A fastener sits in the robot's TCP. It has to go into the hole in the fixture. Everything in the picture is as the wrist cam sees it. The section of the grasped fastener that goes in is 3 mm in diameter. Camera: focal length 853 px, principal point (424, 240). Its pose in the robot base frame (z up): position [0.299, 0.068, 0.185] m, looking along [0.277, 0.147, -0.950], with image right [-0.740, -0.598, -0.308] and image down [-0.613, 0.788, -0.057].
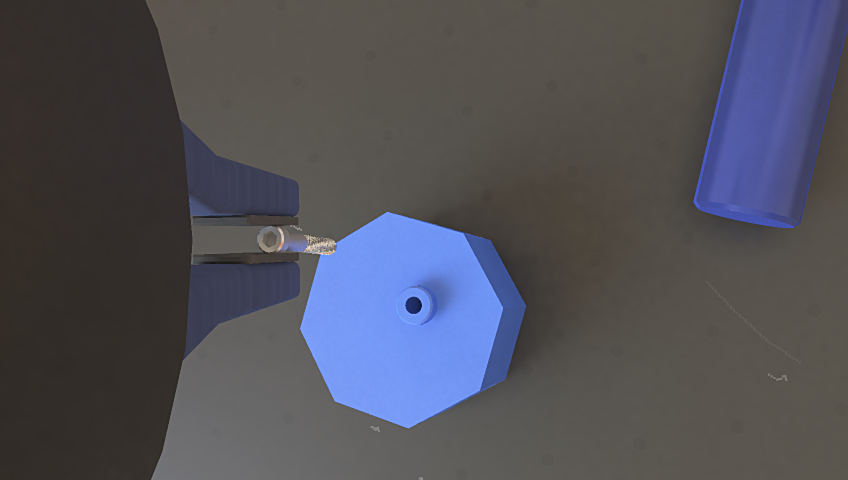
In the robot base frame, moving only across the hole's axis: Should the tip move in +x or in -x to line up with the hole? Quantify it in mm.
-x, 14.2 mm
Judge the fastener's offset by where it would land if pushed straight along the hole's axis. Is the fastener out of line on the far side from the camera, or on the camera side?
On the far side from the camera, 10.1 mm.
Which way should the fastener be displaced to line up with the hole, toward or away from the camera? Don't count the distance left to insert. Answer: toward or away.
toward
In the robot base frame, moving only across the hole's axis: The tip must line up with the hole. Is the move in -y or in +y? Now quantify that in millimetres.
+y, 2.2 mm
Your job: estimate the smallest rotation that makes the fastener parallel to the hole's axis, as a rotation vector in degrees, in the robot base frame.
[0, 0, 0]
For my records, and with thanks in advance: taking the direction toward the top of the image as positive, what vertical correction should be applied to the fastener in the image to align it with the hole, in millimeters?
-10.2 mm
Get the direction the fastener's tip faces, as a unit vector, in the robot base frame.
[0.00, 0.00, -1.00]
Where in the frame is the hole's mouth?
(413, 305)
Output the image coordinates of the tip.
(329, 246)
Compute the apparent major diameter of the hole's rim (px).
18 px
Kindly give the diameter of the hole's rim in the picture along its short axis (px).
17 px
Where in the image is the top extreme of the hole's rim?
(413, 296)
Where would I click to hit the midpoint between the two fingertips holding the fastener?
(272, 239)
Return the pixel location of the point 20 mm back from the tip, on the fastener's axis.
(276, 240)
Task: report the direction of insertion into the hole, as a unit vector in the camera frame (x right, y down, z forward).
[0.31, 0.06, 0.95]
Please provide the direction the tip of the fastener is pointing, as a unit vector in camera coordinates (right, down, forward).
[0.31, 0.06, 0.95]
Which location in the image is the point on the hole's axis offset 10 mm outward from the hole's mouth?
(396, 306)
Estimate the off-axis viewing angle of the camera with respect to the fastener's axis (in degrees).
25°
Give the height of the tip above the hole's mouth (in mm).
18.5 mm
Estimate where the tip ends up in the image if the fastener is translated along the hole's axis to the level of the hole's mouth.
(367, 251)
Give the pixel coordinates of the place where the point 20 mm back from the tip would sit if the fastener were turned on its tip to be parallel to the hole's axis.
(276, 240)
